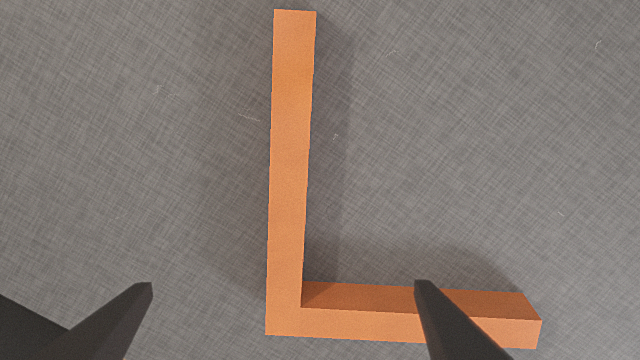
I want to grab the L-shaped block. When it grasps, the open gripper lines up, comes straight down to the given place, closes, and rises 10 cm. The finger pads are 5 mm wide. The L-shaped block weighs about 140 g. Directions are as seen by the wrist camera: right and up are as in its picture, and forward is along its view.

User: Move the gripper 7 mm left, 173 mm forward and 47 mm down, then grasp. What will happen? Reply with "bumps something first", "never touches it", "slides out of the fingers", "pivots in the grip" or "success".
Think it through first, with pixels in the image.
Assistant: Open fingertips: (240, 305) and (344, 304)
Their height above the table: 11 mm
Way in: a finger hits the L-shaped block at (346, 319).
Answer: bumps something first

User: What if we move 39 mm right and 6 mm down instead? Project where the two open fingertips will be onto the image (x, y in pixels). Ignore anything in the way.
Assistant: (324, 317) and (586, 315)

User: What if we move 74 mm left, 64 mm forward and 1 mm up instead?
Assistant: (5, 247) and (173, 245)

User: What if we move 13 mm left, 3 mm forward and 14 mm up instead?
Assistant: (102, 227) and (358, 224)

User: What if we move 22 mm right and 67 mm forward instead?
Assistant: (275, 249) and (441, 247)

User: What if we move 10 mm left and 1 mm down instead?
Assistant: (110, 292) and (371, 289)

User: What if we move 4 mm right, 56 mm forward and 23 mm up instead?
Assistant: (219, 186) and (395, 184)
